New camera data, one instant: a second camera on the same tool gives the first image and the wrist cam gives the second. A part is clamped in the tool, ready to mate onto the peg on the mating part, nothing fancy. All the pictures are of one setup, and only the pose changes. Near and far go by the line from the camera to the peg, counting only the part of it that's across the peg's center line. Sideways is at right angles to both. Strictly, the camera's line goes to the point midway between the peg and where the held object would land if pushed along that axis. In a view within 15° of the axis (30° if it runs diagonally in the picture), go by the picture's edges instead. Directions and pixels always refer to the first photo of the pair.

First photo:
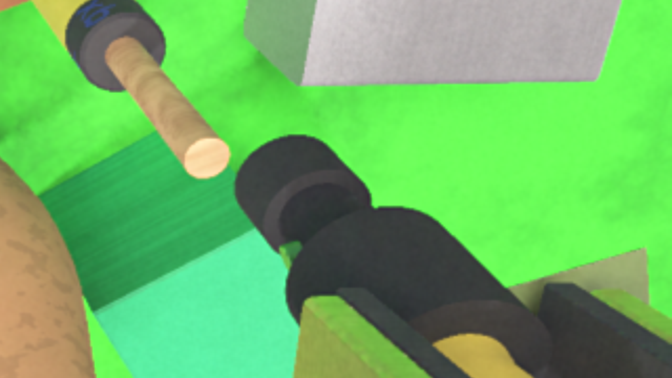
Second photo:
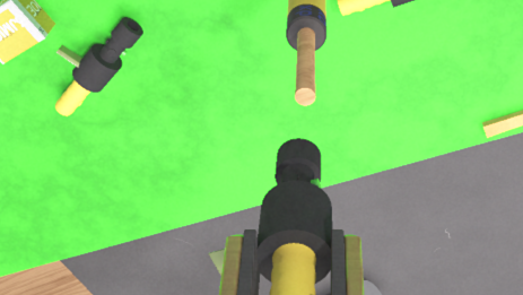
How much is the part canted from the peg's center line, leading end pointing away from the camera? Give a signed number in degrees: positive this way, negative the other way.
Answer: -1

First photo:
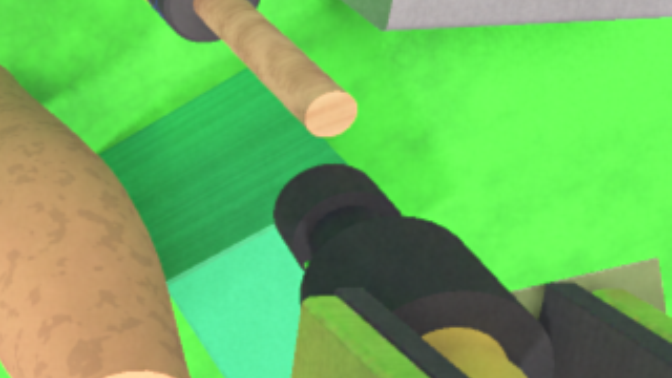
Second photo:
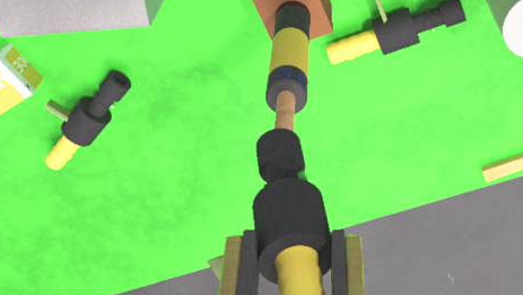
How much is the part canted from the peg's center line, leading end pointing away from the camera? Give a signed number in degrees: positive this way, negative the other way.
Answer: 11

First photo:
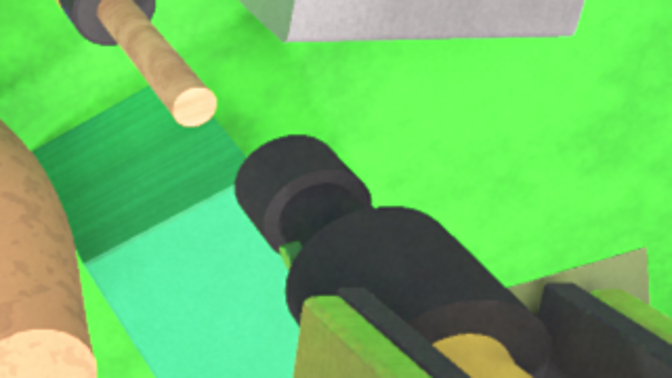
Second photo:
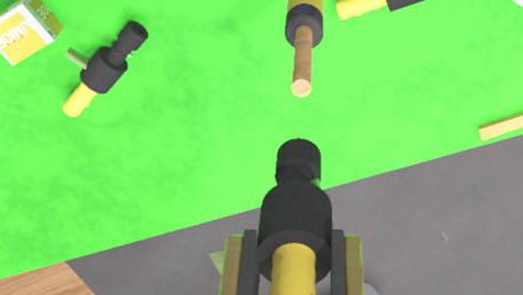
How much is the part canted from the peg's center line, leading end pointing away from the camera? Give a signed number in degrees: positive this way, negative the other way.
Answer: 0
